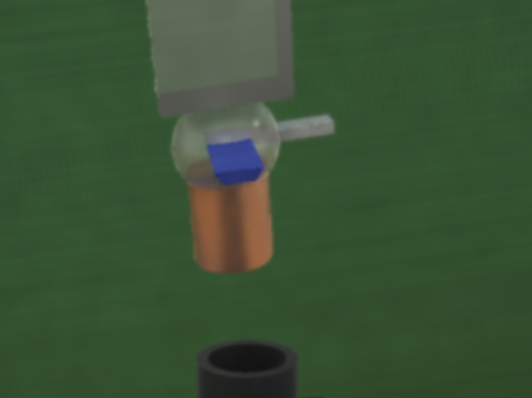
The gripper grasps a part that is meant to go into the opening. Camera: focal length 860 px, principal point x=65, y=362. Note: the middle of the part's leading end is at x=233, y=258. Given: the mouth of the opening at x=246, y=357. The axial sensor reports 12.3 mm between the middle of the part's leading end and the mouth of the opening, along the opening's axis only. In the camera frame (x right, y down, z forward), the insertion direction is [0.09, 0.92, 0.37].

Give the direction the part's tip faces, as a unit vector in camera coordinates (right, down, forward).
[0.16, 0.86, 0.48]
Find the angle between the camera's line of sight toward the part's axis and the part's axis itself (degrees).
67°
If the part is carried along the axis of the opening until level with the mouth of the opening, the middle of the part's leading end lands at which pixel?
x=235, y=349
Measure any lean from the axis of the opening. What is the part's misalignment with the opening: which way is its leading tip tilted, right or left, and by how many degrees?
Right, 3 degrees
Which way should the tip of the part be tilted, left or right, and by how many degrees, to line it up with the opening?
Left, 3 degrees
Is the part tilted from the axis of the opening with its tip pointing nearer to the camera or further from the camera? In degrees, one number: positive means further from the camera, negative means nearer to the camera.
8
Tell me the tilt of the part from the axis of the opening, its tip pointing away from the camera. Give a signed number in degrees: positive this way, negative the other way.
8
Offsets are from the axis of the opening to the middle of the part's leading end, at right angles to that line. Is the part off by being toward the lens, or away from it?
Away from the lens, 2.9 mm.
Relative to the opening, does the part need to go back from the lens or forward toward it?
Forward toward the lens, 2.9 mm.
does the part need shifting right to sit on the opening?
yes
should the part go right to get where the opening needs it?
yes
